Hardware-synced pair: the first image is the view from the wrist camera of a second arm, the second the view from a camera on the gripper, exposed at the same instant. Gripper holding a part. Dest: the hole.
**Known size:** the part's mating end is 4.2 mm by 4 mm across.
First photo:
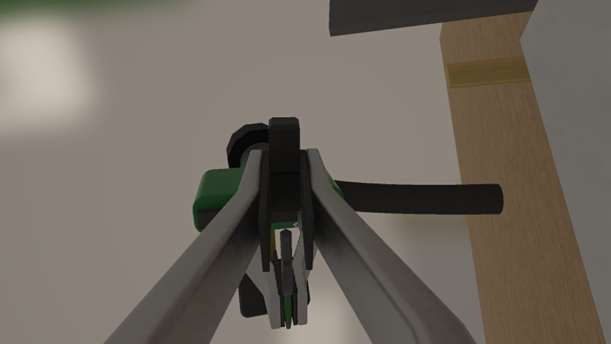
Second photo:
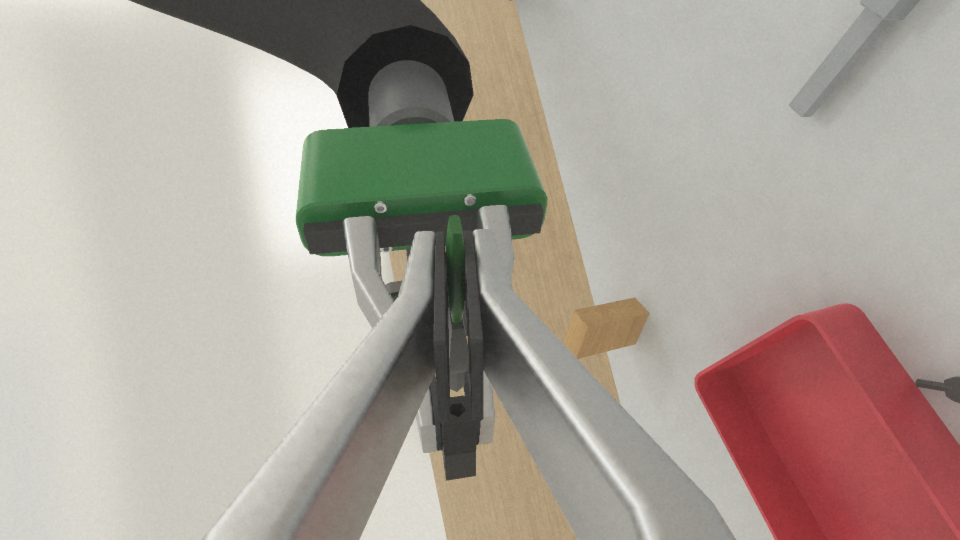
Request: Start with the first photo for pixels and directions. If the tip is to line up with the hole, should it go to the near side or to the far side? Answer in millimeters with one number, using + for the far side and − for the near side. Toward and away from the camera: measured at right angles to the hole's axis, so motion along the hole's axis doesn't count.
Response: -1
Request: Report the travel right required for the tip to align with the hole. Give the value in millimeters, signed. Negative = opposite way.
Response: 0
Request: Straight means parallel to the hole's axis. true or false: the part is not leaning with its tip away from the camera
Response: true
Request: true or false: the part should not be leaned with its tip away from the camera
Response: false
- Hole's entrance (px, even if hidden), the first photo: (286, 204)
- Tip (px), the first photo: (285, 232)
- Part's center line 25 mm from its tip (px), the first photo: (287, 279)
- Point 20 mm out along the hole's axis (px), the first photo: (287, 252)
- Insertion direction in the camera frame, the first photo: [0.01, -0.90, -0.44]
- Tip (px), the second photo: (455, 384)
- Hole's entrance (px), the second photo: (457, 409)
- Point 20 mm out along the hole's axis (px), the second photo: (455, 360)
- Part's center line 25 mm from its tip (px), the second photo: (455, 326)
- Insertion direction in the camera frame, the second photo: [-0.02, 0.77, 0.64]
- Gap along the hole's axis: 12 mm
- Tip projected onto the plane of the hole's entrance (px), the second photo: (456, 412)
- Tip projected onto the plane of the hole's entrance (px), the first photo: (285, 203)
